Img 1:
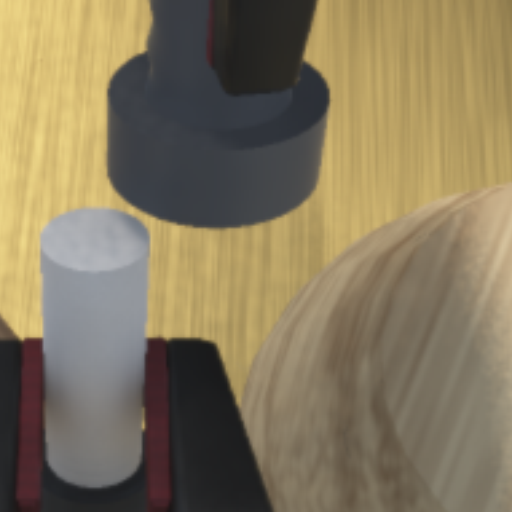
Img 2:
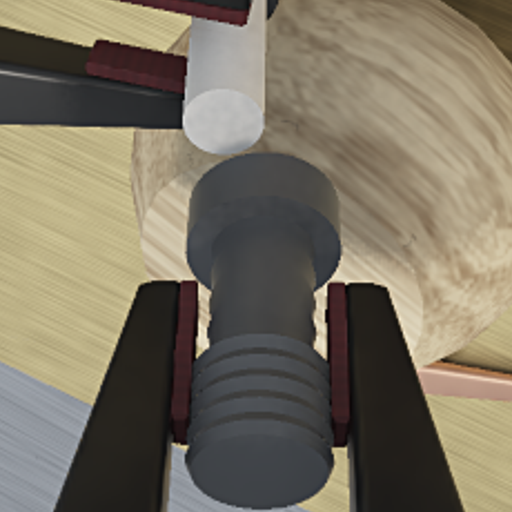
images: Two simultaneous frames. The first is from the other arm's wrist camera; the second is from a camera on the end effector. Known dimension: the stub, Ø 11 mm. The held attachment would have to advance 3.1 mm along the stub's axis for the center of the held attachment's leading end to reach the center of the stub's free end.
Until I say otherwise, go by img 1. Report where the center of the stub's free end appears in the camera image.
(94, 238)
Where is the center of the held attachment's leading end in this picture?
(211, 169)
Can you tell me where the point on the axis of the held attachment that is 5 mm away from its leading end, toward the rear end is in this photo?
(215, 125)
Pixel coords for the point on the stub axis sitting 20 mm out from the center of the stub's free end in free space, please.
(95, 51)
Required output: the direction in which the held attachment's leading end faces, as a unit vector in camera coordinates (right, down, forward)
[0.04, 0.70, 0.71]
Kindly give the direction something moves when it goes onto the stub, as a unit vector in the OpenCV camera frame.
[0.04, 0.70, 0.71]
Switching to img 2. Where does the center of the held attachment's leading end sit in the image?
(263, 209)
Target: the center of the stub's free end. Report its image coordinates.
(223, 122)
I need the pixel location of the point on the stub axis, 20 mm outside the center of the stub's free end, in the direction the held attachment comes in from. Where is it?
(217, 227)
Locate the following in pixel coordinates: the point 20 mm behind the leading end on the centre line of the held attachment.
(261, 315)
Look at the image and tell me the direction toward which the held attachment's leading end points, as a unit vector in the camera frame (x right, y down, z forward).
[0.05, -0.80, 0.60]
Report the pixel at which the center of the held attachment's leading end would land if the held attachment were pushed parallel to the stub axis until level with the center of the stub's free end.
(264, 194)
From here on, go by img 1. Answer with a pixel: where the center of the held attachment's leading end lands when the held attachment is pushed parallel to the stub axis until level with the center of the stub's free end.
(209, 196)
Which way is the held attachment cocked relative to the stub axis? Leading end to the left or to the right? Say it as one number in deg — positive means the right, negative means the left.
0
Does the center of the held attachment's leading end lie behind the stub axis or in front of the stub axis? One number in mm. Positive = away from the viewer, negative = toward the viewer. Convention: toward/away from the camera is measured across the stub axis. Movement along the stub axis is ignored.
+8.0
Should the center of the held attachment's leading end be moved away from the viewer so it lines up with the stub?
no
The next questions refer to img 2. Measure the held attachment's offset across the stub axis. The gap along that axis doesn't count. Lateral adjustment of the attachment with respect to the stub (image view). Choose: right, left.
Left
